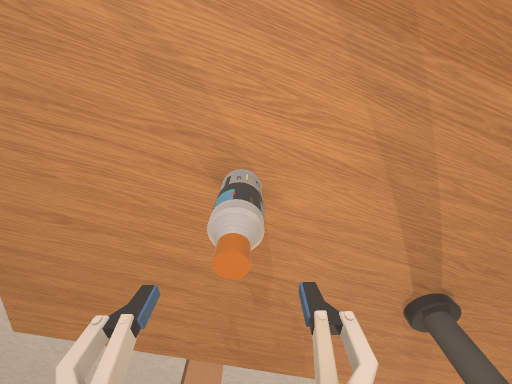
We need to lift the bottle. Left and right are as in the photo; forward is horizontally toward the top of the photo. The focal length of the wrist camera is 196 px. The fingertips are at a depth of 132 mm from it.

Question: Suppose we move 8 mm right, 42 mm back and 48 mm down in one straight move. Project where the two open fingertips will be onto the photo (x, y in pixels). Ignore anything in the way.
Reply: (197, 275) and (292, 273)

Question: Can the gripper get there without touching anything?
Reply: Yes.

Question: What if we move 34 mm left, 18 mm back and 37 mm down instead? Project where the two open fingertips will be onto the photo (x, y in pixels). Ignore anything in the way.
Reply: (143, 266) and (249, 264)

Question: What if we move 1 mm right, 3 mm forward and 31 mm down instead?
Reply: (176, 252) and (292, 250)

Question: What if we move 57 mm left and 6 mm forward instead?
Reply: (70, 283) and (213, 280)

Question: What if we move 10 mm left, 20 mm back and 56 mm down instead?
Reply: (178, 252) and (274, 250)

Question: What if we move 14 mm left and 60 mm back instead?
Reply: (158, 339) and (274, 337)

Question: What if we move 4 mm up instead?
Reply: (156, 294) and (300, 292)

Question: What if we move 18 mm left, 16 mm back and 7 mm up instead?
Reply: (132, 314) and (271, 311)

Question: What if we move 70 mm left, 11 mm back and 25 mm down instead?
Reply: (88, 271) and (204, 269)
